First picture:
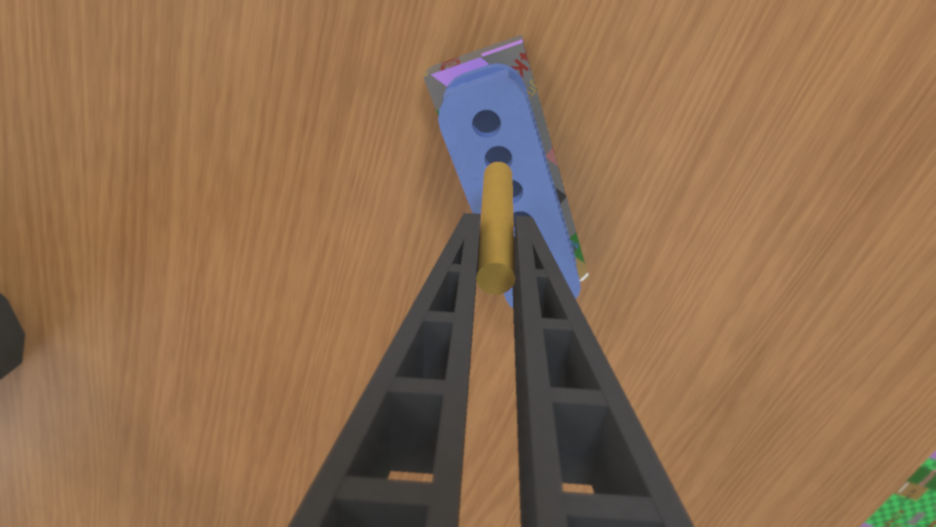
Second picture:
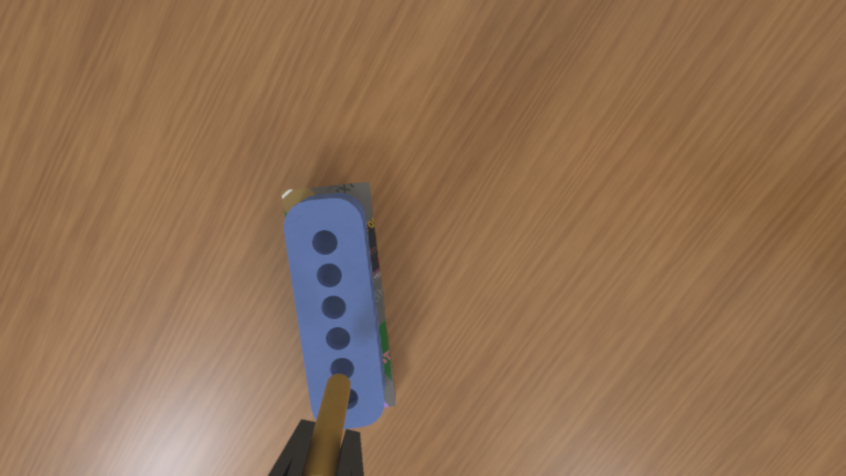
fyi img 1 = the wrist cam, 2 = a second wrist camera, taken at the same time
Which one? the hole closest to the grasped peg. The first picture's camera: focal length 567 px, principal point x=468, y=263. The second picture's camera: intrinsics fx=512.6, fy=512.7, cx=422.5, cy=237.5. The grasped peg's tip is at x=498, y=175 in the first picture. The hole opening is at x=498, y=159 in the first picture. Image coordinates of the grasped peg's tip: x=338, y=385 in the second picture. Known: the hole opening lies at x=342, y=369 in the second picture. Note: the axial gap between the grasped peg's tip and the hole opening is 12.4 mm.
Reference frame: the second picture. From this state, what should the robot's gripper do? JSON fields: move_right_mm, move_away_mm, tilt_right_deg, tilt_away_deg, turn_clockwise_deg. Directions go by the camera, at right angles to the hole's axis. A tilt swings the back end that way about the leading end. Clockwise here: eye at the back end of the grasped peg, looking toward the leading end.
{"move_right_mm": 0.0, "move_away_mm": -0.1, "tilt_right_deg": 0, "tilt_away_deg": 0, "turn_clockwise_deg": 0}
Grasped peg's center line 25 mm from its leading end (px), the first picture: x=497, y=214
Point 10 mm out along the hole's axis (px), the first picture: x=498, y=172
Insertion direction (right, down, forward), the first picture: [0.05, -0.55, 0.83]
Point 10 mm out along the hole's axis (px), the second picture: x=339, y=381
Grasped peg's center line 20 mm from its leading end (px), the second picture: x=331, y=415
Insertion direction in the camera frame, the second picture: [-0.06, -0.19, 0.98]
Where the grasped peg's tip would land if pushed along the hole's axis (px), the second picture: x=342, y=369
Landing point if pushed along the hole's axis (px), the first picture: x=498, y=158
